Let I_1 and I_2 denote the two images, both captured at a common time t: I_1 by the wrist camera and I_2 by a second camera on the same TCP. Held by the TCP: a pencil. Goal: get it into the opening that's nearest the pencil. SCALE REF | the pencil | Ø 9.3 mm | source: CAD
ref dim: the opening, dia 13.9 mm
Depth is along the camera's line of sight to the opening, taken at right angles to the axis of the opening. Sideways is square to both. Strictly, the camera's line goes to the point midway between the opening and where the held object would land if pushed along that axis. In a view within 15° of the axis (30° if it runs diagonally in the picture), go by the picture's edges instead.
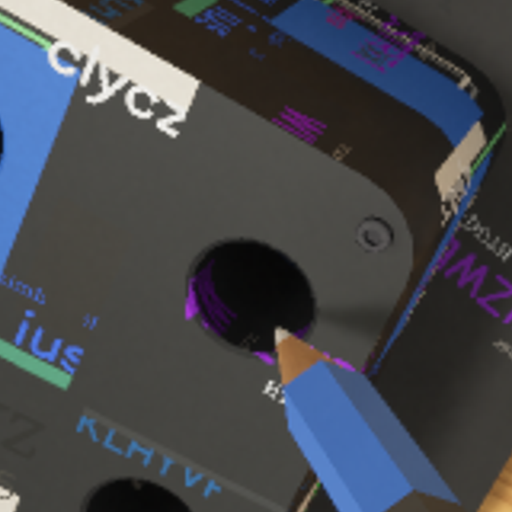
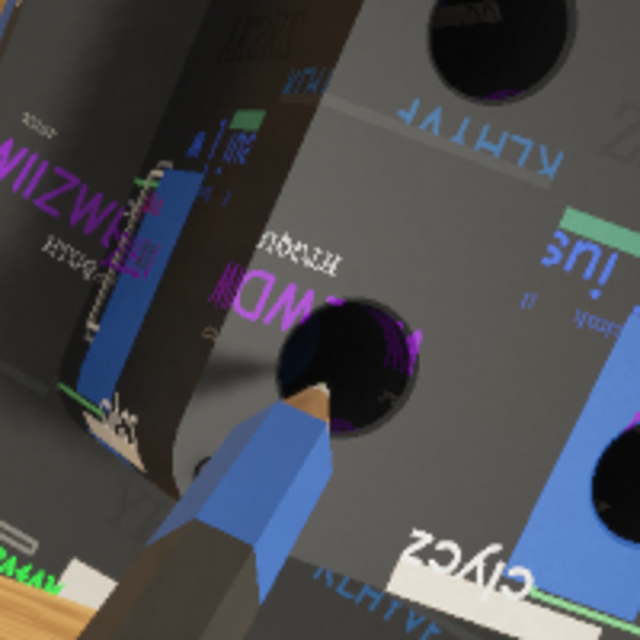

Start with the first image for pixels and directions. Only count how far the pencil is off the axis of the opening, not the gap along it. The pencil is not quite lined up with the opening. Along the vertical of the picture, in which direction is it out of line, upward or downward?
Downward

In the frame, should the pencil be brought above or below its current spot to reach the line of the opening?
Above

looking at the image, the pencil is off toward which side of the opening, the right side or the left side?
the right side

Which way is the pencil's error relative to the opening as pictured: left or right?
Right

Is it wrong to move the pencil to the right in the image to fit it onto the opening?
Yes

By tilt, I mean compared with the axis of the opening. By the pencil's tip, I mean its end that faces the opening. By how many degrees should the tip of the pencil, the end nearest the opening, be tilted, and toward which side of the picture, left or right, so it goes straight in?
31° to the right

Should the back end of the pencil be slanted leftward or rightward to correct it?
It should be slanted leftward.

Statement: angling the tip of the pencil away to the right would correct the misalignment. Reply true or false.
true
